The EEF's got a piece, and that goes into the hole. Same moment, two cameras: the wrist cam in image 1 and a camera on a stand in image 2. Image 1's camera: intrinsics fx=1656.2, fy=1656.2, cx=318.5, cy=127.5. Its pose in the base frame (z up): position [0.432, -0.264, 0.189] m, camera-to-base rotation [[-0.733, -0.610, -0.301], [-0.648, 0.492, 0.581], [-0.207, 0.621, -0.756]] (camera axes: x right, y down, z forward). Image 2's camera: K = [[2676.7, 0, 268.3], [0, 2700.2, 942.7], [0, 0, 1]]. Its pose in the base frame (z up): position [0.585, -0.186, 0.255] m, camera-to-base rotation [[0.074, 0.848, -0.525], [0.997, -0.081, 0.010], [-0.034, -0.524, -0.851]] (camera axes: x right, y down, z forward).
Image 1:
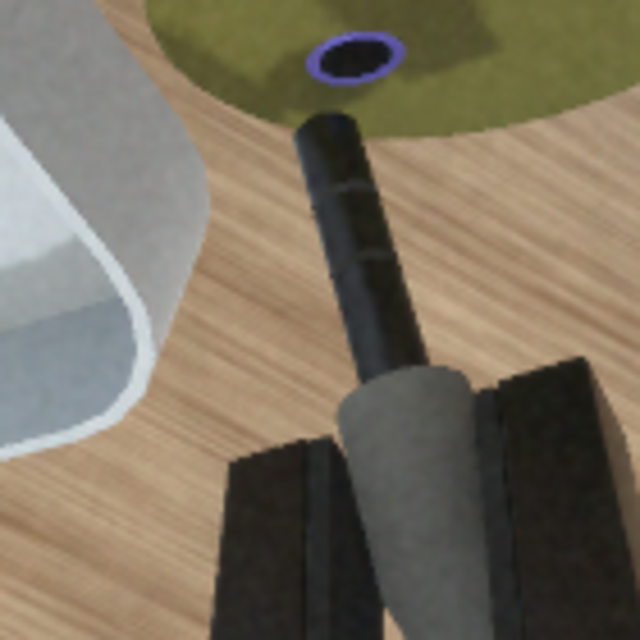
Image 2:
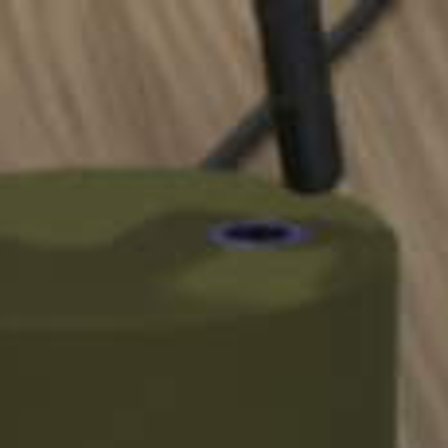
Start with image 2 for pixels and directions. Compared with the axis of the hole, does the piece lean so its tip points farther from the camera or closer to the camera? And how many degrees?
farther, 3 deg

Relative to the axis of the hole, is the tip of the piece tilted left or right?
right

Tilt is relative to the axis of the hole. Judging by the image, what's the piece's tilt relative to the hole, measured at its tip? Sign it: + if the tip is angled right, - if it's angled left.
9°

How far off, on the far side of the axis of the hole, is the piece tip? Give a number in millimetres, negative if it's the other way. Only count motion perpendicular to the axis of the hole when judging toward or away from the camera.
0.6

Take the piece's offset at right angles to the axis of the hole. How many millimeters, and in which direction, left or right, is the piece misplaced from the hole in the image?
5.8 mm, right

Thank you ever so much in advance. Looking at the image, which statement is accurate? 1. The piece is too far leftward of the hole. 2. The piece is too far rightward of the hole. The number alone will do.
2
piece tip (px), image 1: (323, 125)
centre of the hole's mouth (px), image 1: (355, 58)
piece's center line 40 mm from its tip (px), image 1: (434, 510)
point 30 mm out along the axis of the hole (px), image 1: (410, 356)
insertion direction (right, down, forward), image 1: [-0.15, -0.87, 0.48]
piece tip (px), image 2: (316, 188)
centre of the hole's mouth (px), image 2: (257, 234)
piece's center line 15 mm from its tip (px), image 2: (290, 31)
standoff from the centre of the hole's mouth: 4.3 mm
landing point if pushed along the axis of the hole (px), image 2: (316, 232)
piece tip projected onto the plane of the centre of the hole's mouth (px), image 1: (317, 87)

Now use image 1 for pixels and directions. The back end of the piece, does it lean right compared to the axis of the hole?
yes

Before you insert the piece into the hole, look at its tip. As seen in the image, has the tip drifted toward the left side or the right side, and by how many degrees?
The left side, 5 degrees
